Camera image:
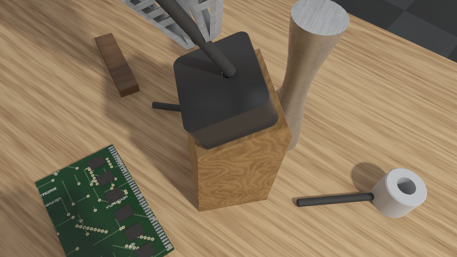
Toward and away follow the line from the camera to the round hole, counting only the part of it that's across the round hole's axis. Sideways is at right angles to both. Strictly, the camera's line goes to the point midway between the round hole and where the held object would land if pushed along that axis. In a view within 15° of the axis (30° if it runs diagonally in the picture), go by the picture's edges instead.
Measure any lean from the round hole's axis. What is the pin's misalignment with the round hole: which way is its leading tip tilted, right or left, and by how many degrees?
Right, 10 degrees

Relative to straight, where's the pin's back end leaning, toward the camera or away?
It's leaning away from the camera.

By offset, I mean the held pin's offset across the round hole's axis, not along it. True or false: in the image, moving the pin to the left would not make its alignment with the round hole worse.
True

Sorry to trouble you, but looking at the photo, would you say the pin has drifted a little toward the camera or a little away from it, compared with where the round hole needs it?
toward

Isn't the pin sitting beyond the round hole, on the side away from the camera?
No

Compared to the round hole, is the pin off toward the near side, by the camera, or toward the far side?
Toward the near side, 1.6 mm.
